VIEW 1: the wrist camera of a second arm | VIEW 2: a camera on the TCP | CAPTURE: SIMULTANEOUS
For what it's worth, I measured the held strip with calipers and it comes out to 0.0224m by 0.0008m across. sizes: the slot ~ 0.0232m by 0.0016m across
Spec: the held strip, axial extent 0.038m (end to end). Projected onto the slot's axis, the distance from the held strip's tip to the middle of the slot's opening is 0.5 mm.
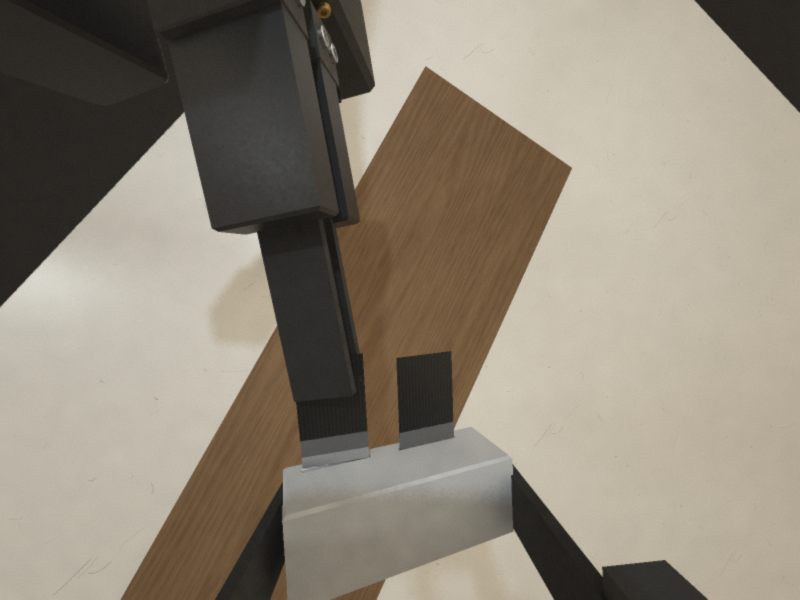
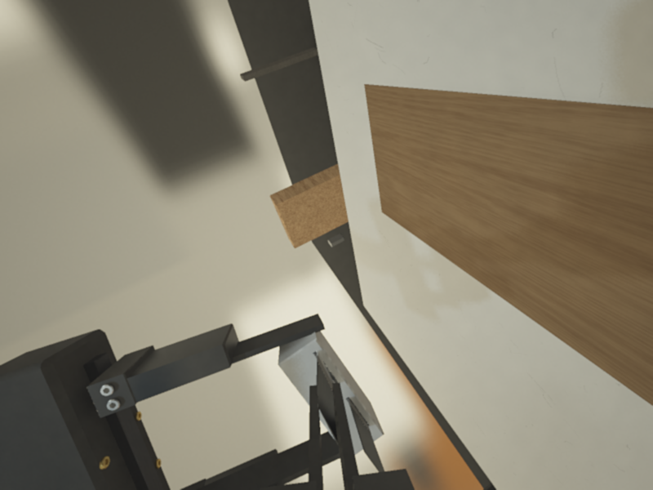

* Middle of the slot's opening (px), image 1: (336, 463)
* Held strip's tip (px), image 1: (336, 461)
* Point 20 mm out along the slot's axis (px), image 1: (333, 406)
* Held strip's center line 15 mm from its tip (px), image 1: (333, 422)
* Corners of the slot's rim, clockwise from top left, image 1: (301, 469), (368, 454), (369, 456), (301, 472)
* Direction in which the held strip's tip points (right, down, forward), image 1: [0.04, 0.98, 0.18]
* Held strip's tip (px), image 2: (325, 368)
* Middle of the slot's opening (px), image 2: (325, 368)
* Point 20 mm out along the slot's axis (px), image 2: (331, 392)
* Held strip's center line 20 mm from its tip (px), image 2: (326, 393)
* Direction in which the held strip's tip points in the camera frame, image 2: [-0.02, -0.14, 0.99]
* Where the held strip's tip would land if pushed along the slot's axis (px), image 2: (325, 368)
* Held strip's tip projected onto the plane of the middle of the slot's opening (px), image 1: (336, 463)
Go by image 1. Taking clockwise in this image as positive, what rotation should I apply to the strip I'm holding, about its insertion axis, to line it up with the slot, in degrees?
-8°
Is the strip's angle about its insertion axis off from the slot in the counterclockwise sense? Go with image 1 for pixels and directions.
No.
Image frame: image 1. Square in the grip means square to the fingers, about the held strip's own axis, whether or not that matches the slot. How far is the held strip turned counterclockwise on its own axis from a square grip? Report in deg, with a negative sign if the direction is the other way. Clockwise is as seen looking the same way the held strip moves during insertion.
21
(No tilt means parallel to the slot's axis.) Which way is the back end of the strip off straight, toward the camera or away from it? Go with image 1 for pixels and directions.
Toward the camera, by 6°.
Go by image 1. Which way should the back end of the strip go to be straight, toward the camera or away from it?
Away from the camera, by 6°.
